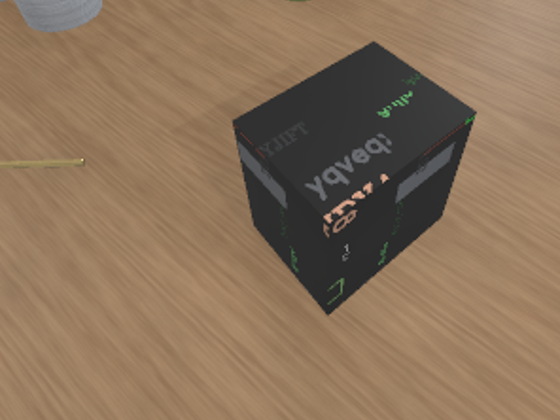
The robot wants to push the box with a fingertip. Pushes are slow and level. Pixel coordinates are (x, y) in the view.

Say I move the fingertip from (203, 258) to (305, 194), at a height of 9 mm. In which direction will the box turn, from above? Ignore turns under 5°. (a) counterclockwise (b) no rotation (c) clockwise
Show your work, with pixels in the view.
In the view, it goes mostly right.
The center of mass is at (351, 175). Projected to the push's height, it's at (348, 213).
The push's line passes above the center of mass.
Pushing right, above the center of mass, turns it clockwise.
Answer: c
